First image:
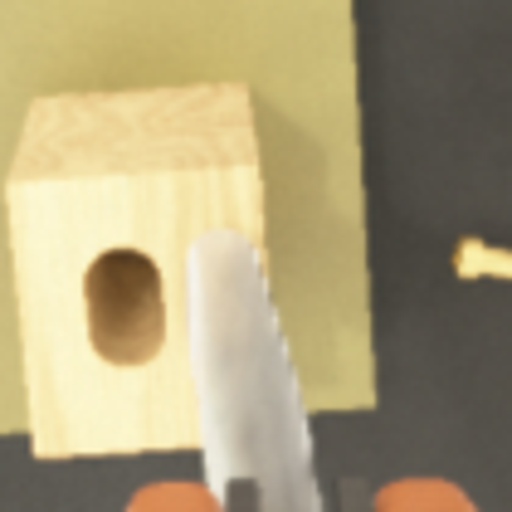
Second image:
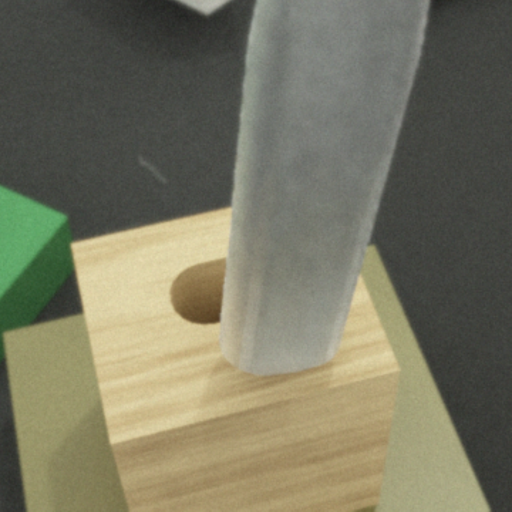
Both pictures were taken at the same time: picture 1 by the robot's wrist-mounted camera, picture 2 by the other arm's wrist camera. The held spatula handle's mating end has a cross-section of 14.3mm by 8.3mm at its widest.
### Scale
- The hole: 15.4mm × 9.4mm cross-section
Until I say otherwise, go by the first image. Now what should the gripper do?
Swing the held spatula handle's back end 2° to the left and 5° away from the viewer, pivoting on its leading end. Twist it 5° anticlockwise, as seen from its back end. Move the held spatula handle 11 mm to the left and 4 mm away from the viewer. Then guide it straight in.
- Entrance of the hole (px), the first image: (124, 307)
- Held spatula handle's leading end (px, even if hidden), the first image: (219, 279)
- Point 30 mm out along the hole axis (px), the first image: (115, 422)
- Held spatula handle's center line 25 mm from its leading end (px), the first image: (234, 347)
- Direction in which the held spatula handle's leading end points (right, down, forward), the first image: [-0.03, -0.13, 0.99]
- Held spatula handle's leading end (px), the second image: (277, 355)
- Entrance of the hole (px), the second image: (230, 287)
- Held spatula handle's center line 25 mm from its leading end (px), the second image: (300, 231)
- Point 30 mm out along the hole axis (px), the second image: (218, 123)
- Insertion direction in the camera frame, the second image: [0.03, 0.65, 0.76]
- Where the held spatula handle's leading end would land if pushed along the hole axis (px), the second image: (277, 357)
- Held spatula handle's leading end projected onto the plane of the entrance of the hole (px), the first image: (219, 277)
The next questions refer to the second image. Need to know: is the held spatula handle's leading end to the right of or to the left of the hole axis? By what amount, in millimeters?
Right, 5 mm
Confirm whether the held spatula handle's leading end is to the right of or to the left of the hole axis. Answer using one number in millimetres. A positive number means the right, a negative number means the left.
+5
